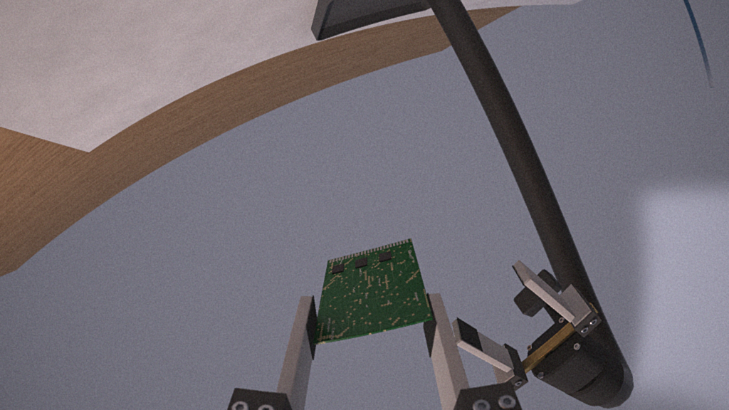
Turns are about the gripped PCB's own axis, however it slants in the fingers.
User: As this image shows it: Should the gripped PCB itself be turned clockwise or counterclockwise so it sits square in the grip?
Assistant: clockwise

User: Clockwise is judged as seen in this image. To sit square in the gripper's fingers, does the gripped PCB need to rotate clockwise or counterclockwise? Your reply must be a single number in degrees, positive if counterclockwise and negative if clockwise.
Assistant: -16

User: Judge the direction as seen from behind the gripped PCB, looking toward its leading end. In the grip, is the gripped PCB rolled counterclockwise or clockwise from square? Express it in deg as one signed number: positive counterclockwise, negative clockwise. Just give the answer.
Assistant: 16
